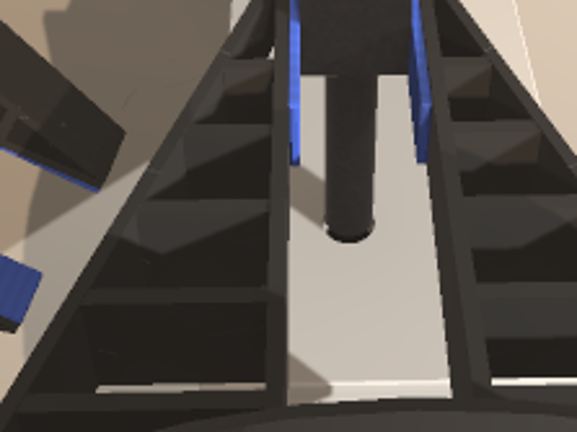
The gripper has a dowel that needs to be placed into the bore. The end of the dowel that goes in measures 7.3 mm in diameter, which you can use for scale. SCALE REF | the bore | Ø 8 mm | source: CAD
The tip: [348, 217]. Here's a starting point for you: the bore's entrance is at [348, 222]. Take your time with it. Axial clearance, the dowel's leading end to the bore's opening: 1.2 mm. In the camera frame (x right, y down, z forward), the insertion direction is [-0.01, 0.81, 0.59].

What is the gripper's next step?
It's lined up and straight, so slide it straight in.
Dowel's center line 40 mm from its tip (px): [353, 15]
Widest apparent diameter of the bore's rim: 52 px
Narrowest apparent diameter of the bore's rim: 42 px
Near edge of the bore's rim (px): [348, 243]
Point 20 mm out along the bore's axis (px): [350, 129]
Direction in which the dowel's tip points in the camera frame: [-0.01, 0.81, 0.59]
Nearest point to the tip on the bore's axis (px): [348, 216]
